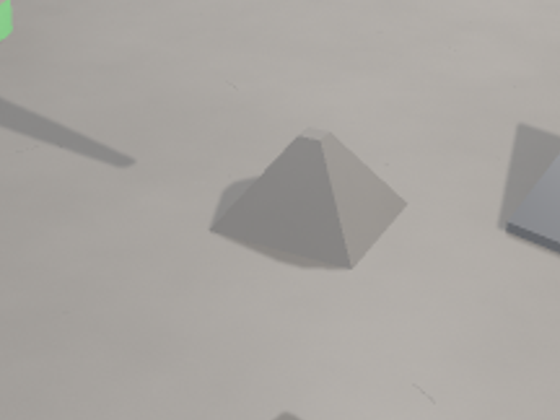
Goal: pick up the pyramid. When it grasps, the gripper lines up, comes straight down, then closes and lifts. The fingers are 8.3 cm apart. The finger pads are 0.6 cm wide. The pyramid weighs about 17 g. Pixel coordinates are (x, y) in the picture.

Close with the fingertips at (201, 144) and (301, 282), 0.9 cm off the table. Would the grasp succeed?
No
